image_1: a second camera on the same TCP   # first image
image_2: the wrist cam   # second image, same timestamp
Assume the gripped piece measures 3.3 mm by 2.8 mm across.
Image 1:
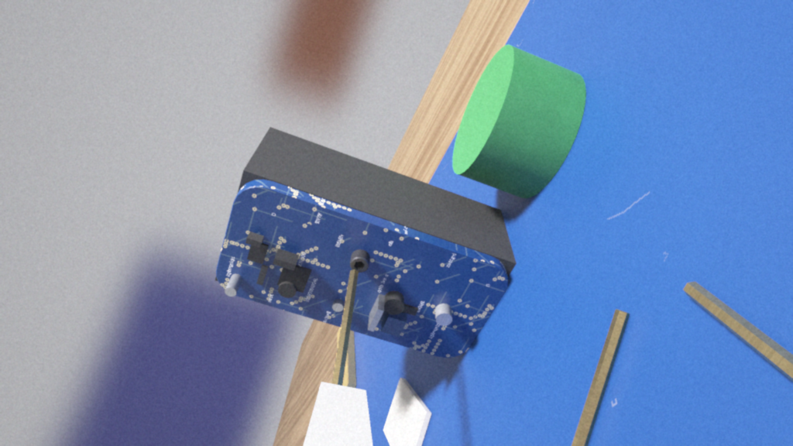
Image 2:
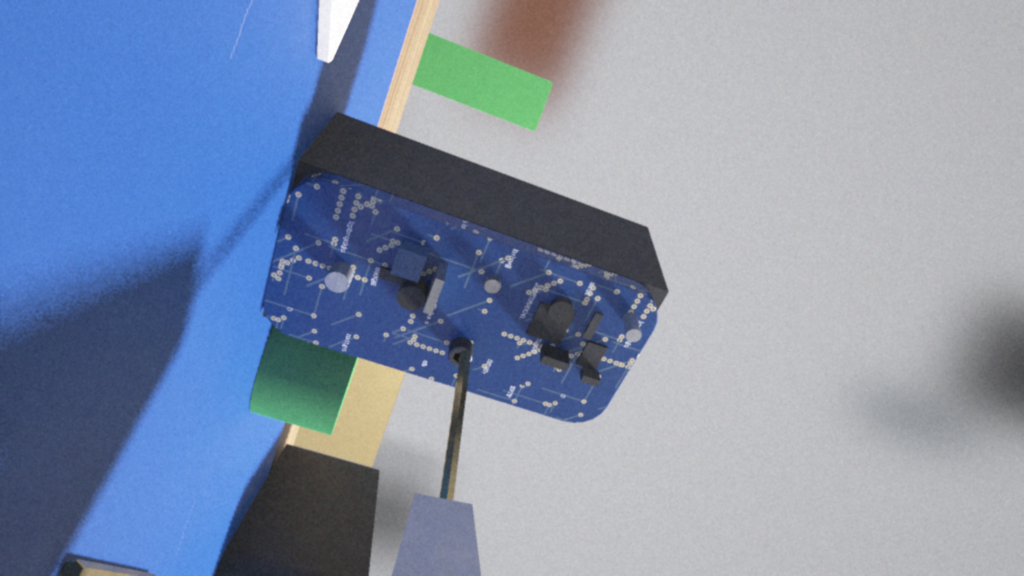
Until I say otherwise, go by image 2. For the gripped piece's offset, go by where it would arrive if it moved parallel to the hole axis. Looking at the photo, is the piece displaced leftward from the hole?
No

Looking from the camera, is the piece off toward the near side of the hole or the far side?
Near side

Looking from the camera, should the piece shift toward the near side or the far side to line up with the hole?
Far side

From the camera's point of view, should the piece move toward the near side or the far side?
Toward the far side.
